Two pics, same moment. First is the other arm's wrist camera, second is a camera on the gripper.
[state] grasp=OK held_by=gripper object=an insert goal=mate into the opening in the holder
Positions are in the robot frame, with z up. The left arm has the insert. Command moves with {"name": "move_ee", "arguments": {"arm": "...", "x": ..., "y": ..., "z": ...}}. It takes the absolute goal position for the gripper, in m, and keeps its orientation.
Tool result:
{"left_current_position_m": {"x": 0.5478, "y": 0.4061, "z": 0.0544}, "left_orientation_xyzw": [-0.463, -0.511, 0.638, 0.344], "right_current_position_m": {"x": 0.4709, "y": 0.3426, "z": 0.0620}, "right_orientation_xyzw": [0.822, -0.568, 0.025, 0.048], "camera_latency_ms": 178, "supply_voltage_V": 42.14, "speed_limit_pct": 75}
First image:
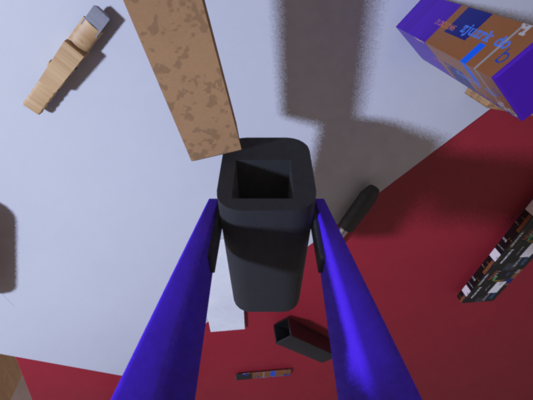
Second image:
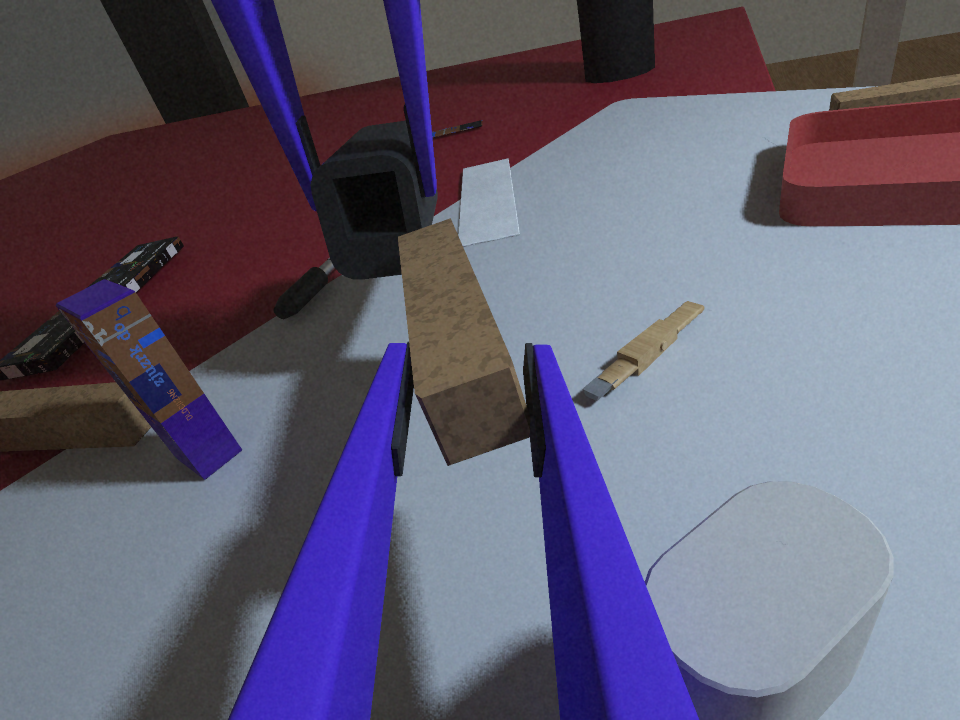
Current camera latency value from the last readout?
178 ms
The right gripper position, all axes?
{"x": 0.4709, "y": 0.3426, "z": 0.0620}
